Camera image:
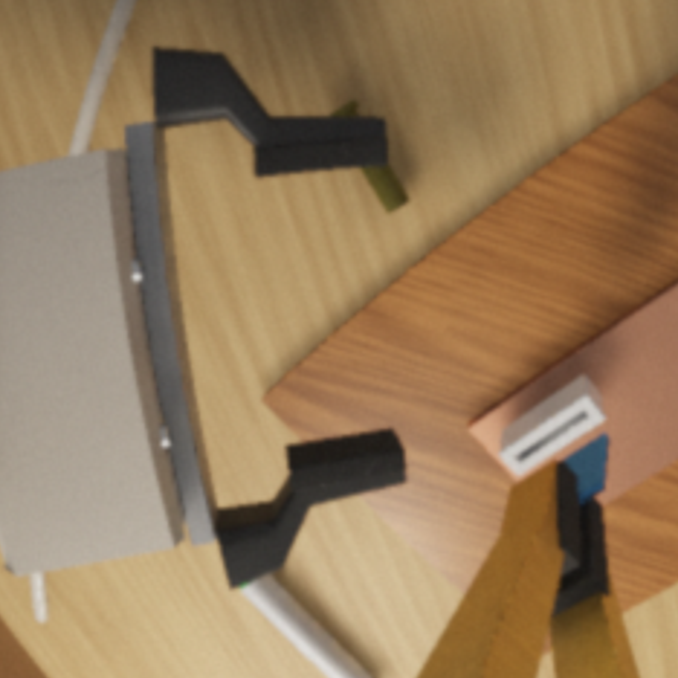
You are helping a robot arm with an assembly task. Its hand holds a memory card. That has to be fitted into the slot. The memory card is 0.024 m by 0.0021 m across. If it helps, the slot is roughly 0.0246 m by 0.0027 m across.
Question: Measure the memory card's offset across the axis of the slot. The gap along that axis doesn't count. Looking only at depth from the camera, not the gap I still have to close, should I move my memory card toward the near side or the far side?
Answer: Toward the far side.

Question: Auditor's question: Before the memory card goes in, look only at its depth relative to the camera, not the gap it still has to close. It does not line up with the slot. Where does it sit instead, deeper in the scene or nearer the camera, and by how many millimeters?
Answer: Nearer the camera, 2.7 mm

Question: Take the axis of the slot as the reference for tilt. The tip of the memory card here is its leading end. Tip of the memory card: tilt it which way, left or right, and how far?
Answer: 6.2° to the left

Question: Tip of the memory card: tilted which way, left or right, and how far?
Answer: 6.2° to the right

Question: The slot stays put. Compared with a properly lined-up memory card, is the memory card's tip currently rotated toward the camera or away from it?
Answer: The tip is rotated 8.6° away from the camera.

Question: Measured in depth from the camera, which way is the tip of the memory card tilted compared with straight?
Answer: Away from the camera

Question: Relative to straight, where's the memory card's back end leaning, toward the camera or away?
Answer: It's leaning toward the camera.

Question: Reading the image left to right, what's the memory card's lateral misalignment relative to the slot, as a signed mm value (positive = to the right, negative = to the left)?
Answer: +4.6 mm

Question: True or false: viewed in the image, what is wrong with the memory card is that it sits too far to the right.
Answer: True

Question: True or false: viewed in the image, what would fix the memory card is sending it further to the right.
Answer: False
